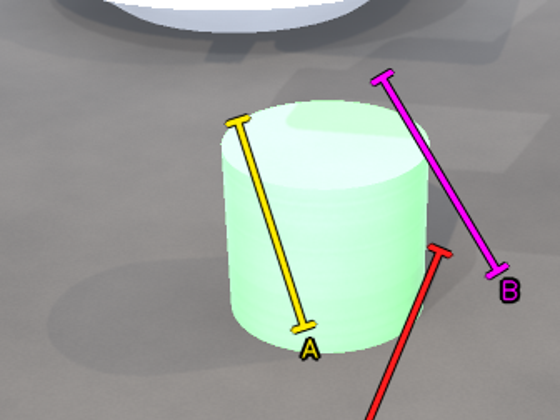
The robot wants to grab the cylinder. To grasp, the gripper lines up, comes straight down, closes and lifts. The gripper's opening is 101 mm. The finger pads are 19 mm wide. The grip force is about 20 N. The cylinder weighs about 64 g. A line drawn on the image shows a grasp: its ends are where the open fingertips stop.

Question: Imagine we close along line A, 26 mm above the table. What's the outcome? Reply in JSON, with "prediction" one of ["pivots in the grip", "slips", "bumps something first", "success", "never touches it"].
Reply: {"prediction": "success"}
